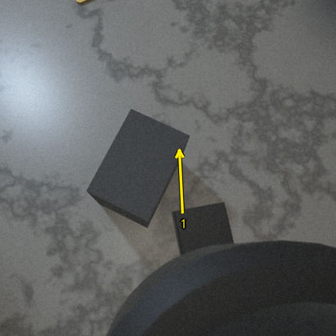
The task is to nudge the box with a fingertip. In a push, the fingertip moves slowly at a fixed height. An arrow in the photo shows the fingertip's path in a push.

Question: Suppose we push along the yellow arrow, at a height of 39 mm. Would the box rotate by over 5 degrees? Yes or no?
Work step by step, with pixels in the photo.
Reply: The push goes from [182, 212] to [179, 150].
In the photo, it goes mostly up.
The center of mass is at [139, 173].
The push's line passes right of the center of mass.
Pushing up, right of the center of mass, turns it counterclockwise.
Answer: Yes
